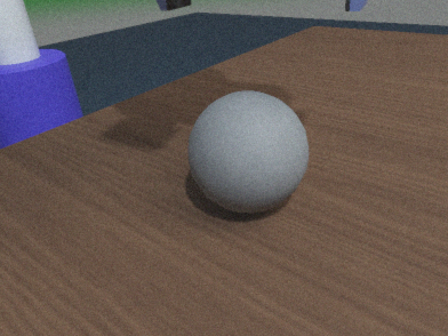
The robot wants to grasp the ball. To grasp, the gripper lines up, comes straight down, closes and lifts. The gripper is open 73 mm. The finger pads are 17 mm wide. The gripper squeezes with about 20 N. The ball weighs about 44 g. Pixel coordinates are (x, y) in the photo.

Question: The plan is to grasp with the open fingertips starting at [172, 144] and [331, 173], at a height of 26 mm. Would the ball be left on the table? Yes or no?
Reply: No
